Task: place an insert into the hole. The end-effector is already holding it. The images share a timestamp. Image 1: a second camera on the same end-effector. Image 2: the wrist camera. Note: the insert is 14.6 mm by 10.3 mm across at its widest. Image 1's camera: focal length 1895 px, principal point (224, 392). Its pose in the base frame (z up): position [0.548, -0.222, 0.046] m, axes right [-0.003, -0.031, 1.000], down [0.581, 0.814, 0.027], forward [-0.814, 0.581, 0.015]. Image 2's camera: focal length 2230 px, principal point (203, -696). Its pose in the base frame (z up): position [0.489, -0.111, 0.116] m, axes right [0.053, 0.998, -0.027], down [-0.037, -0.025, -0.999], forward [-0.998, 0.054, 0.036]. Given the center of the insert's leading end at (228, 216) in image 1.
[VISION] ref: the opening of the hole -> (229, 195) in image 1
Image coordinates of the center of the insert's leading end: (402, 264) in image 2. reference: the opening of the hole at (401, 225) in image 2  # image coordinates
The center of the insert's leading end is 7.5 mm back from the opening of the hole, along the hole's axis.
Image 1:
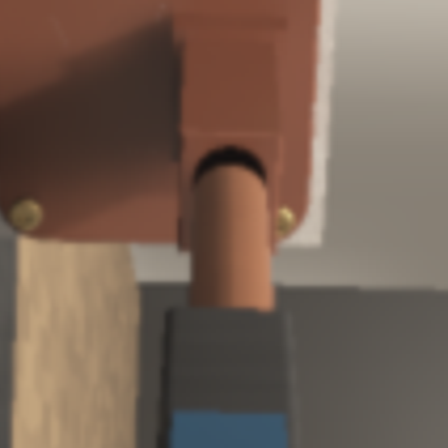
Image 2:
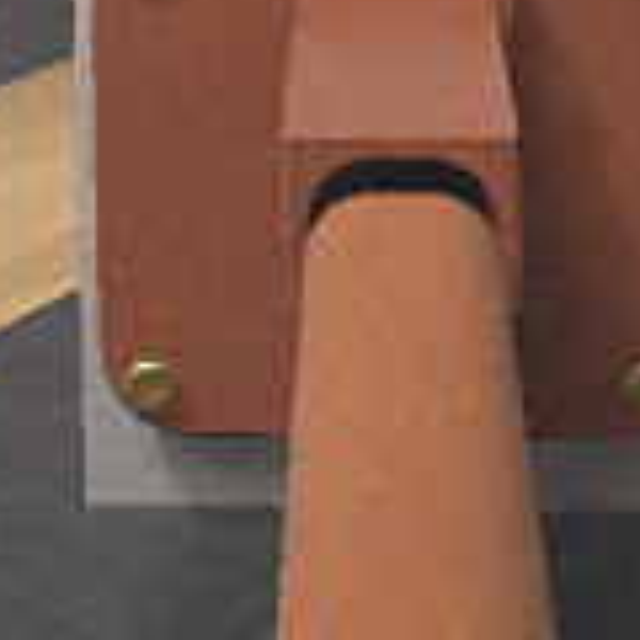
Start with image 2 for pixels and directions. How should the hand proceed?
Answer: It's lined up and straight, so guide it straight in.
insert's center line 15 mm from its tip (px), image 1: (229, 260)
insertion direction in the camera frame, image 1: [0.00, -0.47, 0.88]
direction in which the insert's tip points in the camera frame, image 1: [0.00, -0.47, 0.88]
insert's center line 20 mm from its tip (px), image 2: (406, 383)
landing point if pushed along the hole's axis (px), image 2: (401, 226)
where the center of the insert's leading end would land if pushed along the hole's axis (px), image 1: (228, 195)
